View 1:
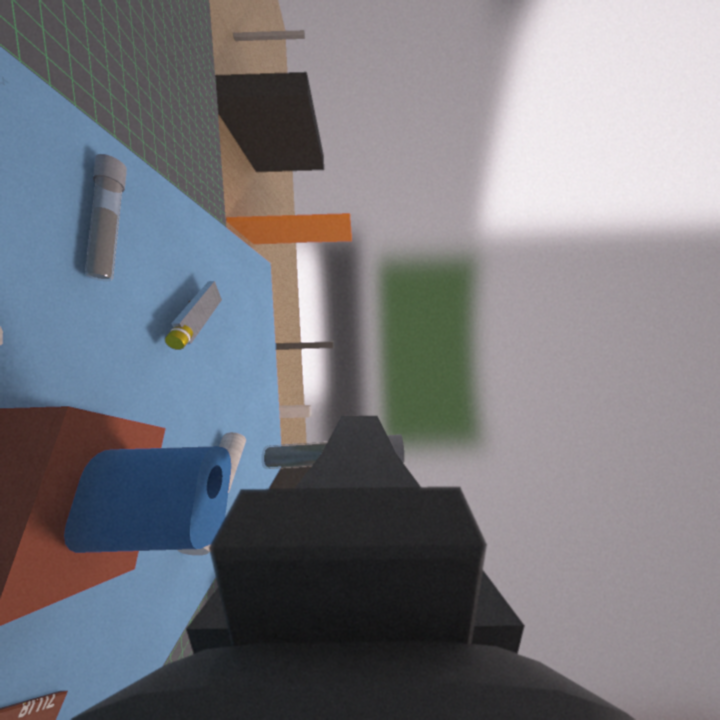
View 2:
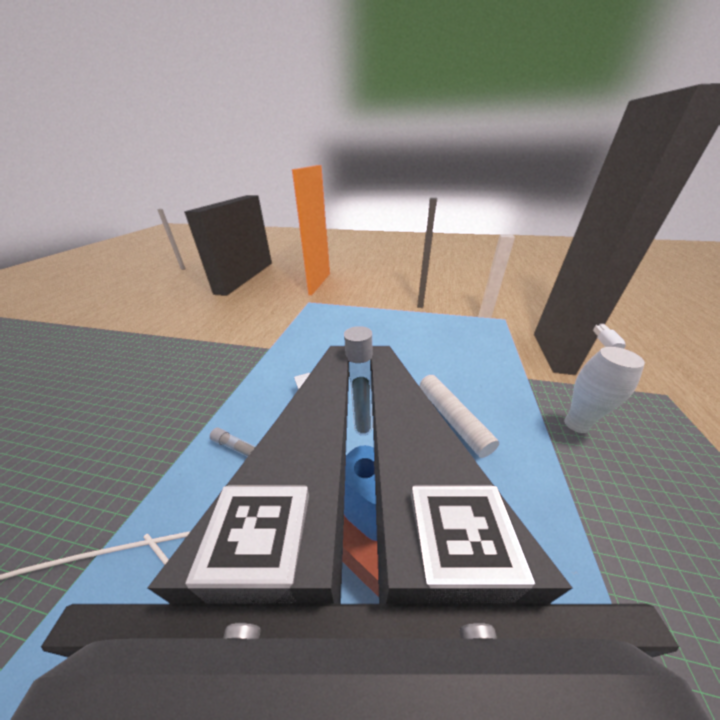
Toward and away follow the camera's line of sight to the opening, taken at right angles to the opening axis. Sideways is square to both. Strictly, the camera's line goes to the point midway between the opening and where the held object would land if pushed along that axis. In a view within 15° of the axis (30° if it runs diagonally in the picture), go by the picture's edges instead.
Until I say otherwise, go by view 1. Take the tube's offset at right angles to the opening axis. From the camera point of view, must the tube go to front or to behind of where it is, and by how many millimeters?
To front, 9.0 mm

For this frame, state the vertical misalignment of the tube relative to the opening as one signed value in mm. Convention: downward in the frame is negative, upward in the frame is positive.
+7.9 mm

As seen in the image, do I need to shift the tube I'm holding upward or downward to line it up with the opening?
downward

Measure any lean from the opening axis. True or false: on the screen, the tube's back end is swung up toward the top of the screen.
True
